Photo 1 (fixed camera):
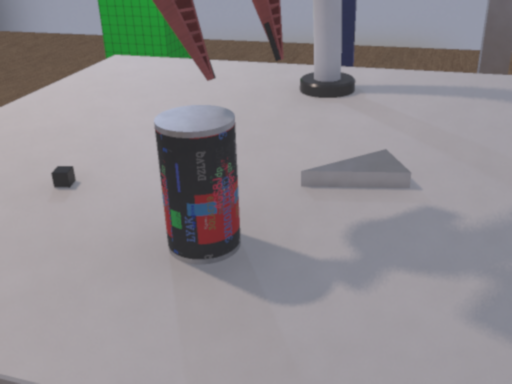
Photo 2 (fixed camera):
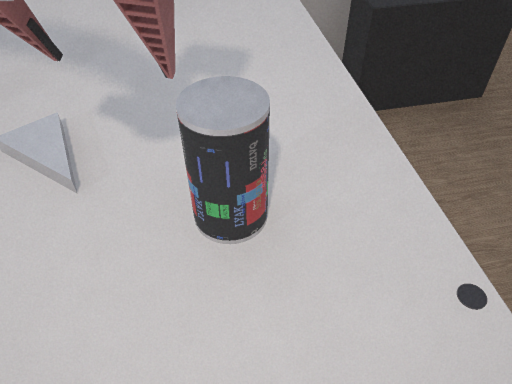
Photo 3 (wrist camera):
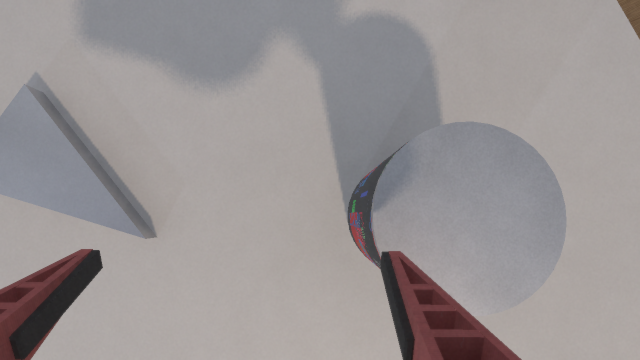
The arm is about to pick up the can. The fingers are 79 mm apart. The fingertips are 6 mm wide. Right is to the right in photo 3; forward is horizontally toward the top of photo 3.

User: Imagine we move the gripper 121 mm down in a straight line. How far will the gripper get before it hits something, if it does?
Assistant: About 22 mm
